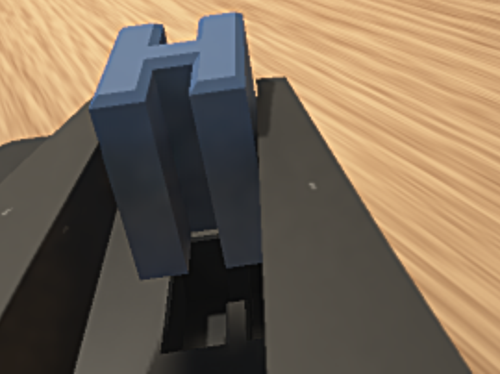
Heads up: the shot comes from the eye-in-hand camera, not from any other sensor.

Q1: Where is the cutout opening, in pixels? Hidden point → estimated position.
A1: [236, 280]
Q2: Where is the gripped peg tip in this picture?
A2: [211, 221]
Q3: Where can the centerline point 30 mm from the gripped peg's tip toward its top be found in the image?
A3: [179, 75]
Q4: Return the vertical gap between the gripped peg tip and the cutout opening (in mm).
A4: 12.2 mm
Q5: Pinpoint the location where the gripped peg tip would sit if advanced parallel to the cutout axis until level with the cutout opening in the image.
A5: [219, 279]
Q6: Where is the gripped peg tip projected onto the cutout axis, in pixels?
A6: [228, 221]
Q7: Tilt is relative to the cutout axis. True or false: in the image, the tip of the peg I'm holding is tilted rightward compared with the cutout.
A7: True
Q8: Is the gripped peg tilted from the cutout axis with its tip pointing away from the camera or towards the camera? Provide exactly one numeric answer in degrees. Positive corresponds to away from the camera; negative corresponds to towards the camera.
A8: 8
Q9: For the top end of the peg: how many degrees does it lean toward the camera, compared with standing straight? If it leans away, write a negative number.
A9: +8°
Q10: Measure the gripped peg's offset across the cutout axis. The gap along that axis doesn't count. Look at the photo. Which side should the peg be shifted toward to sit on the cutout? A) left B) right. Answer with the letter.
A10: B
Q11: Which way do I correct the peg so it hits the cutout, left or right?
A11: right
